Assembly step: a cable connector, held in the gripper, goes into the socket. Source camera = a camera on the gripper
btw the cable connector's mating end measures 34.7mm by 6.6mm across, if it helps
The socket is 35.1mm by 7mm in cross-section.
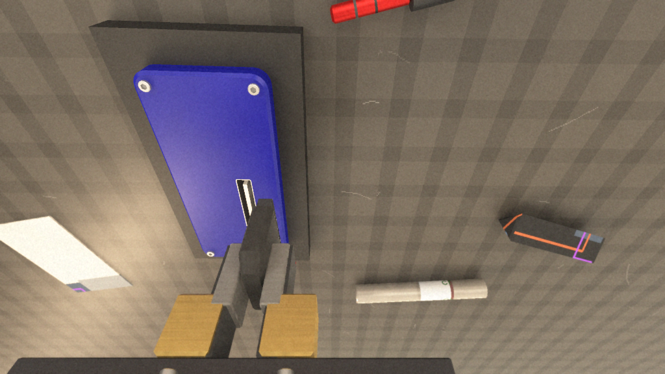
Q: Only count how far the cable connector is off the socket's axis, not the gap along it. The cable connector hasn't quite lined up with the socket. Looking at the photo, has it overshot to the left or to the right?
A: It has overshot to the right.

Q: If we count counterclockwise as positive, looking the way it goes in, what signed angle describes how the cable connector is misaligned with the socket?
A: 2.1°

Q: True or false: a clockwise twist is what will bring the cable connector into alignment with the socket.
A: True

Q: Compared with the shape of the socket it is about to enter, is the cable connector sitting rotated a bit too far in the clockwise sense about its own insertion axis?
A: No

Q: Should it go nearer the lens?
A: No

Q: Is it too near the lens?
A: Yes
